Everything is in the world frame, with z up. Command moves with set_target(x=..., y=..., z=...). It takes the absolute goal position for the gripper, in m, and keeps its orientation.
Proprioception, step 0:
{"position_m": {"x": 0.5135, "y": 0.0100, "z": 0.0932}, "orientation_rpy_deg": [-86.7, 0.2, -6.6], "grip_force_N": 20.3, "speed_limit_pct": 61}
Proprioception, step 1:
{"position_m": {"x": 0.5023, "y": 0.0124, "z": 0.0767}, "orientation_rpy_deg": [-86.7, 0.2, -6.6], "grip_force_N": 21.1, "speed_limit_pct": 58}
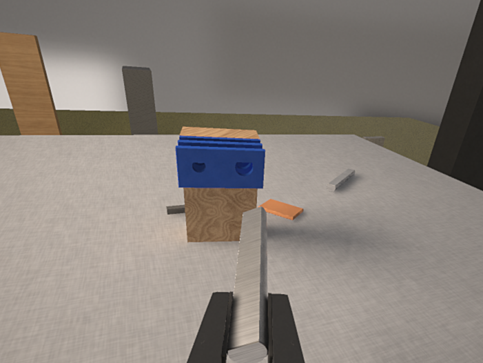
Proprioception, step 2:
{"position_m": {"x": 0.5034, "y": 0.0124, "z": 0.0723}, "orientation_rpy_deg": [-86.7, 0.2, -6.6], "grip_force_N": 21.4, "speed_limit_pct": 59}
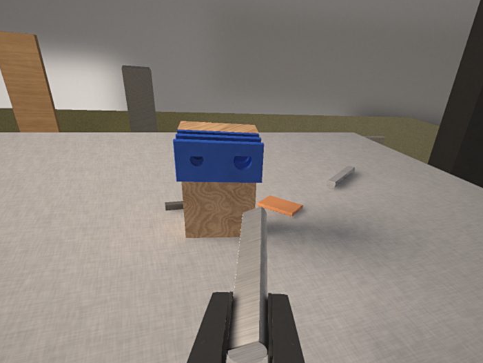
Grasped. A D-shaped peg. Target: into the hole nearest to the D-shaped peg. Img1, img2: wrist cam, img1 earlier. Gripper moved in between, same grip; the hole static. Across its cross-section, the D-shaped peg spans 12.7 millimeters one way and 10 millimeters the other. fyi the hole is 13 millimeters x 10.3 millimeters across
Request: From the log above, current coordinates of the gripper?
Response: {"x": 0.5034, "y": 0.0124, "z": 0.0723}

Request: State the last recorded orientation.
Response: [-86.7, 0.2, -6.6]

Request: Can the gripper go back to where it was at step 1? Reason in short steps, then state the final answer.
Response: Now at {"x": 0.5034, "y": 0.0124, "z": 0.0723}
Move by {"x": -0.0011, "y": 0.0000, "z": 0.0044}
x: 0.5034 - 0.0011 = 0.5023
y: 0.0124 + 0.0000 = 0.0124
z: 0.0723 + 0.0044 = 0.0767
Final answer: set_target(x=0.5023, y=0.0124, z=0.0767)
